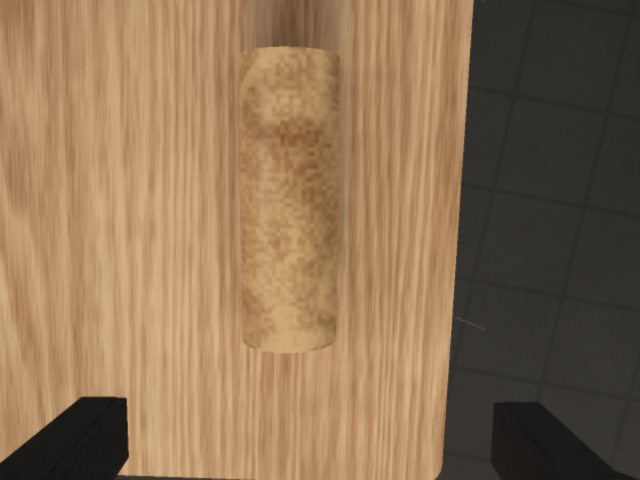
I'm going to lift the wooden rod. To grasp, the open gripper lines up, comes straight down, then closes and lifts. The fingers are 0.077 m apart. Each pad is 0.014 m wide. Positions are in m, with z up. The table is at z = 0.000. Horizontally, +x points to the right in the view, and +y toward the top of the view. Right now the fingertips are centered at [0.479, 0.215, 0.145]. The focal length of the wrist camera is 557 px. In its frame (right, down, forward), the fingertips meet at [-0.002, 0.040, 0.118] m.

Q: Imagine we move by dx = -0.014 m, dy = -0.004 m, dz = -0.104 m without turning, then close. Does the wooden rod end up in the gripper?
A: No

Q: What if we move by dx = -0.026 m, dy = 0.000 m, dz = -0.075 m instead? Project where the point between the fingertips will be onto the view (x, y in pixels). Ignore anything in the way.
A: [240, 328]

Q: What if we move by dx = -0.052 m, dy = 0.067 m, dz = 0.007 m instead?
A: [24, 100]

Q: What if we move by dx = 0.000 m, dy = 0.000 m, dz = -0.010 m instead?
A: [310, 410]

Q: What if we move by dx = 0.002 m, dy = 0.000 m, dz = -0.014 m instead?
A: [318, 402]

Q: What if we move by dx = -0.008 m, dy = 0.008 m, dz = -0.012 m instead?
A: [275, 372]

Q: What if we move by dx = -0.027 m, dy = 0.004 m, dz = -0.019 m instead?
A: [201, 376]

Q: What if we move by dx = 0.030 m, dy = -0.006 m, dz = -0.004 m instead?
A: [446, 446]
